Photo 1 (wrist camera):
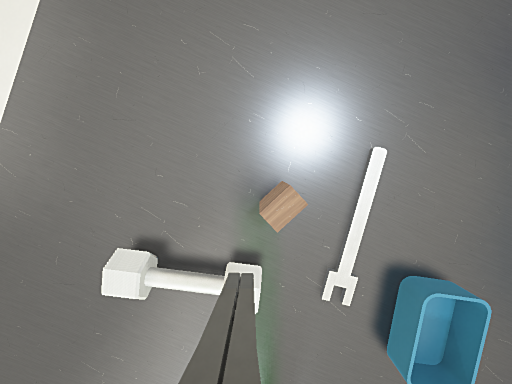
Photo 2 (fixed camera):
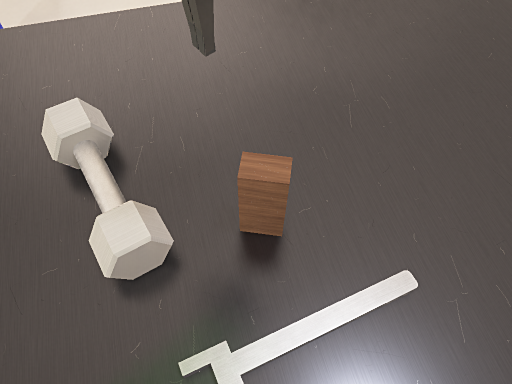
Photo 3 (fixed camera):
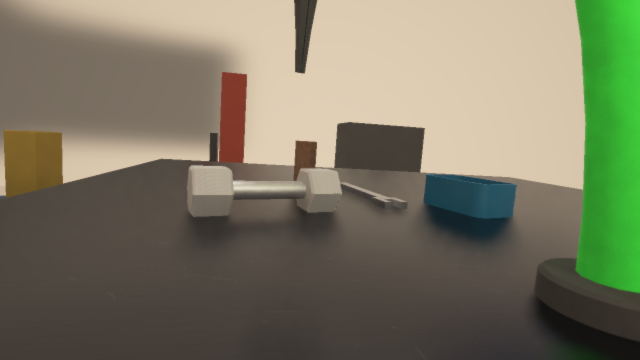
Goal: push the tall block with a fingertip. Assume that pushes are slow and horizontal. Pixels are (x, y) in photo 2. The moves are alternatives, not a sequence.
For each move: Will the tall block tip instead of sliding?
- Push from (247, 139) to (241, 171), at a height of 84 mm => Yes.
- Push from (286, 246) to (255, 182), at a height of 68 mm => Yes.
